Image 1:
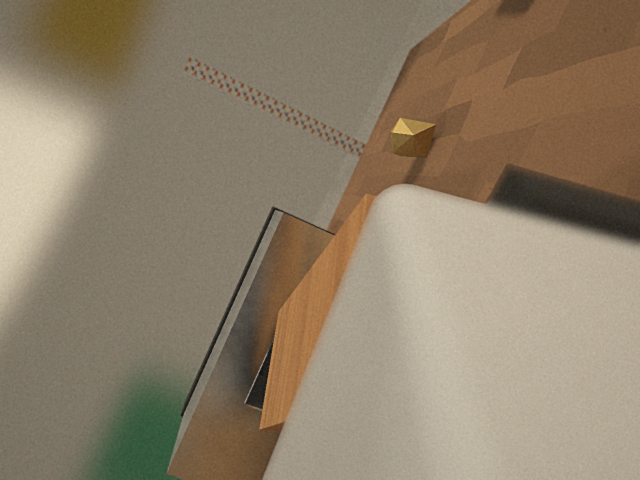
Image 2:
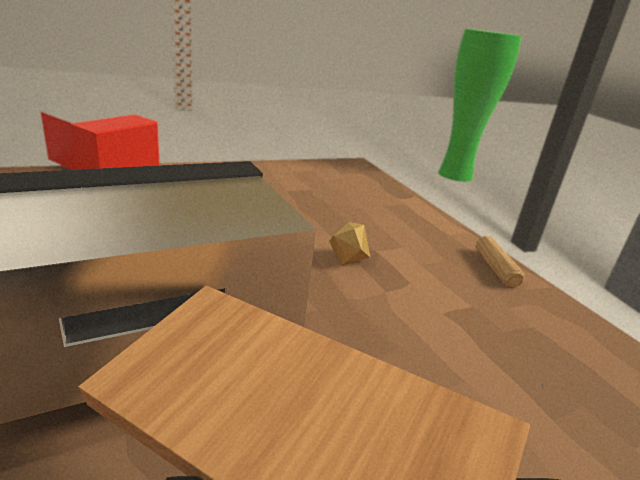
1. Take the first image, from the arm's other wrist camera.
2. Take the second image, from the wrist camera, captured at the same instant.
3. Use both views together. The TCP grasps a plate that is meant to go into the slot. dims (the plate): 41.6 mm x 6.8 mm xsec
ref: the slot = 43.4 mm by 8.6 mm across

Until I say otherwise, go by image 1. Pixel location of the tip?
(278, 368)
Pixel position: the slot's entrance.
(279, 355)
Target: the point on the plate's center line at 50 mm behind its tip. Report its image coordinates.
(317, 337)
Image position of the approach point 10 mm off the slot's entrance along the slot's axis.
(280, 365)
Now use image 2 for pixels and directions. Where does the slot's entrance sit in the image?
(150, 315)
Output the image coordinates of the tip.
(152, 338)
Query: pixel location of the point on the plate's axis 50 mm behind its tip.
(311, 424)
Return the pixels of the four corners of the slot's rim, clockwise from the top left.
(61, 319), (225, 289), (225, 312), (65, 345)
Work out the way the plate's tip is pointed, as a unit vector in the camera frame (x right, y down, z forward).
[-0.85, -0.27, 0.46]
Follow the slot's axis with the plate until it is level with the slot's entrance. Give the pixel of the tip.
(145, 315)
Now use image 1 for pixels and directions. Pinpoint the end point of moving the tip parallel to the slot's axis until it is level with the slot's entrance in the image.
(276, 358)
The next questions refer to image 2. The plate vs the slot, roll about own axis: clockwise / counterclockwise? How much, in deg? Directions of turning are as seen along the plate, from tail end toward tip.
counterclockwise, 11 degrees
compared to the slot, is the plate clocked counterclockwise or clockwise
counterclockwise
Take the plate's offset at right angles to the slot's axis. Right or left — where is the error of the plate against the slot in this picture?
Left
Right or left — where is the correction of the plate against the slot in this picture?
Right
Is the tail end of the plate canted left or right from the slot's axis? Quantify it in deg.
right, 30 degrees
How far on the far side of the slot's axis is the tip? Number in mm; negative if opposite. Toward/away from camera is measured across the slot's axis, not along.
-0.6
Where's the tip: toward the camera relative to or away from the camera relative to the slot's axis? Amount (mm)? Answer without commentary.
toward, 0.6 mm
